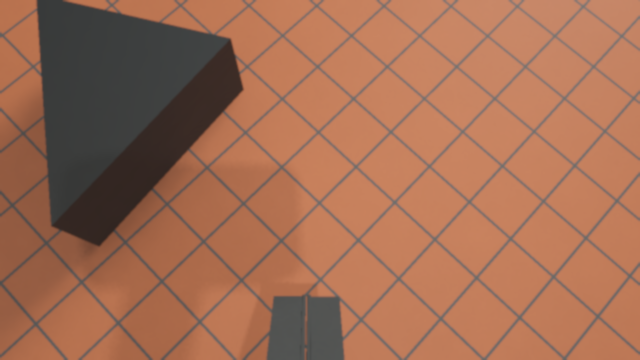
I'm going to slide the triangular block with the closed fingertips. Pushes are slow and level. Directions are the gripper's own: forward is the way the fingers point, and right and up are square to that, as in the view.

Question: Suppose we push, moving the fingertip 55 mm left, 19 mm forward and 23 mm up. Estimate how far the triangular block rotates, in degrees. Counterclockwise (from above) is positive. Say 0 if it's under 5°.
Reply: -40
